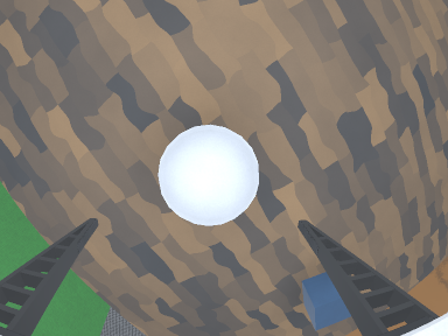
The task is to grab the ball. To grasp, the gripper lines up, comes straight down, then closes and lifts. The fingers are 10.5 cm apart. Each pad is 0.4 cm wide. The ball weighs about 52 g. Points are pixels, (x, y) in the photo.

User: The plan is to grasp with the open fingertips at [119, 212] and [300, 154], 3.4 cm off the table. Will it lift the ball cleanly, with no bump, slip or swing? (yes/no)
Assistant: yes
